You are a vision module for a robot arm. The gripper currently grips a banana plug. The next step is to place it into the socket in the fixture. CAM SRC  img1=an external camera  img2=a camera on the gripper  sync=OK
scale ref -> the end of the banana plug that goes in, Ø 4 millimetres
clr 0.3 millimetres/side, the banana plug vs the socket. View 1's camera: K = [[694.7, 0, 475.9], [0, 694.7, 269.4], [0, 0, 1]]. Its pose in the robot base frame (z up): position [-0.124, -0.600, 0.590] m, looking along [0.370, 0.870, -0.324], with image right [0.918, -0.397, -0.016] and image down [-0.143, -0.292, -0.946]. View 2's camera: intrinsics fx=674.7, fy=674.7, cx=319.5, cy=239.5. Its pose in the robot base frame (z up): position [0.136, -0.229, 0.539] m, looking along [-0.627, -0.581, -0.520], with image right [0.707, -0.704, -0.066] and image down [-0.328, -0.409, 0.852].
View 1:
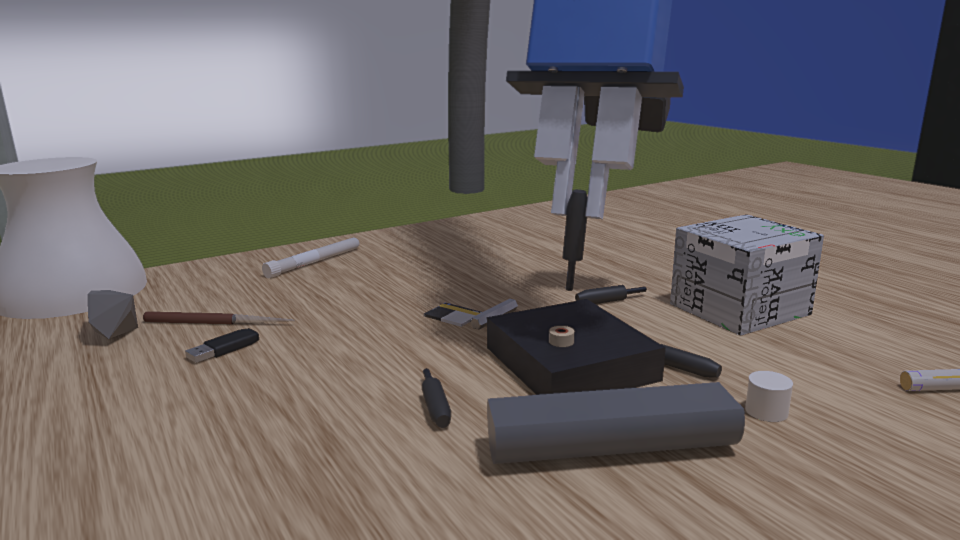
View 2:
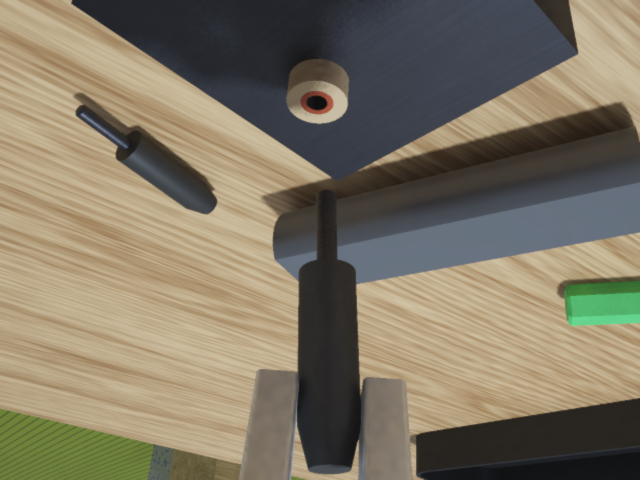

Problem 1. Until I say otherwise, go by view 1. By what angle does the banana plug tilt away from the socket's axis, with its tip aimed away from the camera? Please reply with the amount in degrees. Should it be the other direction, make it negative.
+1
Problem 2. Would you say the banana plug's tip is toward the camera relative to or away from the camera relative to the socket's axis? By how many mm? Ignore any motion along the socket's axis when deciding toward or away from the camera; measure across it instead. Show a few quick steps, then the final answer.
View 1: tip at (569, 290), socket at (561, 330)
View 2: tip at (326, 193), socket at (316, 102)
Let g be the gap along the axis, d the offset away from view 1's camera, and s the offset to the right in view 1
s ≈ 3.3 mm
In view 1 it looks 21.5 mm out along the axis: 0.91 g + 0.4 d = 21.5
In view 2 it looks 17.5 mm out along the axis: 0.73 g - 0.65 d - 0.21 s = 17.5
Solving: g = 24.1 mm, d = -1.0 mm
Answer: Toward, 1.0 mm
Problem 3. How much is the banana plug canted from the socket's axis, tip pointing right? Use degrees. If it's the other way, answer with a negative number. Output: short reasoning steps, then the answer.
Tip at (569, 290)
50 mm back along its center line: (578, 198)
If it were straight, that would be at (571, 197)
The difference has a component of 6.9 px right
At about 2.01 px/mm, that's 6.9 / 2.01 = 3.4 mm
Its tail end leans asin(3.4 / 50) = 4° that way, so its tip points left
Answer: -4
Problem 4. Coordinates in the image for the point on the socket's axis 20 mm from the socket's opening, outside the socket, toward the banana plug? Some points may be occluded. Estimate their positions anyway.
(562, 296)
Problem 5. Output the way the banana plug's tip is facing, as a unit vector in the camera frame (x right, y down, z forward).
[-0.05, 0.93, 0.35]
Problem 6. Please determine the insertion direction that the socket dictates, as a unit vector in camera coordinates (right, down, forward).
[0.02, 0.95, 0.32]
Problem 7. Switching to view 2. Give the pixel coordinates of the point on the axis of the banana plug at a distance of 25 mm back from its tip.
(327, 306)
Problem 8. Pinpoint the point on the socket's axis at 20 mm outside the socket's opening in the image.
(310, 176)
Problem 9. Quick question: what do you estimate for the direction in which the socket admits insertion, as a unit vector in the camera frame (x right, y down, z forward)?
[0.07, -0.85, 0.52]
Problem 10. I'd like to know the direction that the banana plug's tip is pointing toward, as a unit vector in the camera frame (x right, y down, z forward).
[-0.01, -0.86, 0.52]
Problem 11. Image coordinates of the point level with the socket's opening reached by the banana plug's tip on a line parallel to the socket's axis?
(332, 104)
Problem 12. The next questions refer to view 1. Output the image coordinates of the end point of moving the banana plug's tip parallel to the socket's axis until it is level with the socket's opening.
(567, 331)
